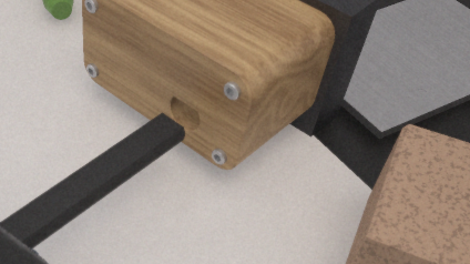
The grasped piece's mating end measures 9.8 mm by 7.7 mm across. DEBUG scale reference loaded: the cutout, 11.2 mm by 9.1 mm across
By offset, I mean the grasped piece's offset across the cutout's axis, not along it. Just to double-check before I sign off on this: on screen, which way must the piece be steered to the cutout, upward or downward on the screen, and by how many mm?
Upward, 1 mm

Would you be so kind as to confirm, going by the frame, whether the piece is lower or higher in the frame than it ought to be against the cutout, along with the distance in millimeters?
Lower, 1 mm

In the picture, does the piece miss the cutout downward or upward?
It misses downward in the picture.
